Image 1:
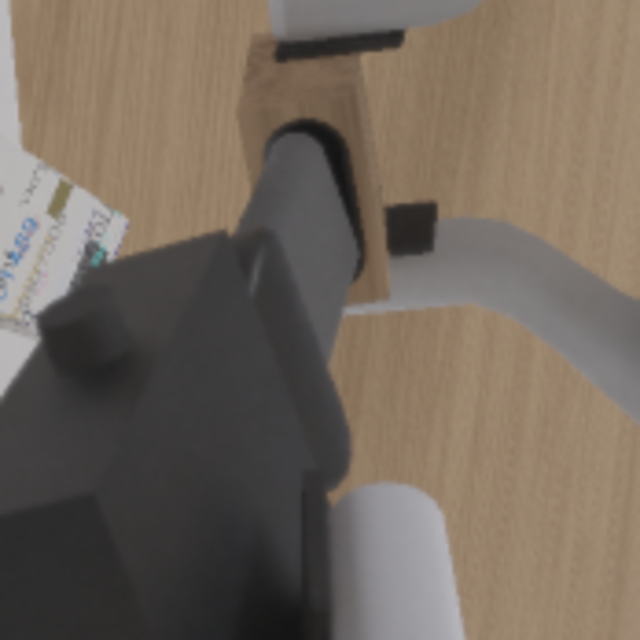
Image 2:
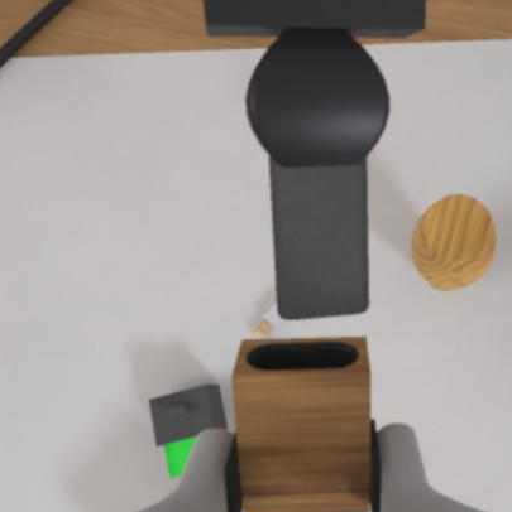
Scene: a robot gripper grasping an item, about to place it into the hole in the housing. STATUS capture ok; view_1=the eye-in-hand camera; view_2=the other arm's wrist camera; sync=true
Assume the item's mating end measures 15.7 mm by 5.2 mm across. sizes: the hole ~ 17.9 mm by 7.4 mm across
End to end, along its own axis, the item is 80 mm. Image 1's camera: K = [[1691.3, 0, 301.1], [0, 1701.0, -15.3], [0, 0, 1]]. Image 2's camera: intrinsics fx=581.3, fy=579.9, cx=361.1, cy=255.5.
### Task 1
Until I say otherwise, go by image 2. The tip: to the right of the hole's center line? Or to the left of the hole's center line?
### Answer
right
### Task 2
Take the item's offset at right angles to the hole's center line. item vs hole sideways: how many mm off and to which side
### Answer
3.8 mm, right
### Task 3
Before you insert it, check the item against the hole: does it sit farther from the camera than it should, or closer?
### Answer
Closer
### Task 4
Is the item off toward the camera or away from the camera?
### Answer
toward the camera
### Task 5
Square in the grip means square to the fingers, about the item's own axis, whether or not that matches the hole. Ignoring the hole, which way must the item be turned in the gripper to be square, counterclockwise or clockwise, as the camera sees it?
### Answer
It must be turned clockwise in the gripper.
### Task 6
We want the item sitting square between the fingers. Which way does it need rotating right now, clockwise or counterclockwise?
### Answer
It needs rotating clockwise, by 20°.
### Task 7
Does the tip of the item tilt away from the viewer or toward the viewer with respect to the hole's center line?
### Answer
toward
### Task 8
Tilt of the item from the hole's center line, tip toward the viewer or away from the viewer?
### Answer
toward
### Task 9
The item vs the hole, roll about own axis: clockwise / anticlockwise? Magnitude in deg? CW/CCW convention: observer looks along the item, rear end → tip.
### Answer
10° anticlockwise
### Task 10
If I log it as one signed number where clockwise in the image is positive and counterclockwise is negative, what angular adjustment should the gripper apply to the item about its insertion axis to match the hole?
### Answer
10°
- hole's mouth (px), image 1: (314, 207)
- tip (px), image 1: (316, 202)
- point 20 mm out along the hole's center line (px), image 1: (311, 286)
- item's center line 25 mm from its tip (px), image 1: (275, 317)
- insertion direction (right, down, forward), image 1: [0.02, -0.24, 0.97]
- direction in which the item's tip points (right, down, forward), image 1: [0.15, -0.27, 0.95]
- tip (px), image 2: (324, 312)
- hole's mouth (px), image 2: (303, 355)
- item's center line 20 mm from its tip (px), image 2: (319, 194)
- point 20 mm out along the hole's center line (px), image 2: (298, 248)
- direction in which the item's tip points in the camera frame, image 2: [0.02, 0.97, 0.24]
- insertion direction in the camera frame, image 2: [0.00, 0.93, 0.36]
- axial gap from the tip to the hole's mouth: 8.7 mm
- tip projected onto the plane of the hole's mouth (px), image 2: (325, 357)
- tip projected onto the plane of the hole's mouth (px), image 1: (317, 171)
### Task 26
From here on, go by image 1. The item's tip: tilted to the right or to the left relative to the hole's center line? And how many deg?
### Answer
7° right
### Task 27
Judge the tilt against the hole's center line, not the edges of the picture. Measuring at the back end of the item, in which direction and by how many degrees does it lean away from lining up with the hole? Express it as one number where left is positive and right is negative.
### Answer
+7°
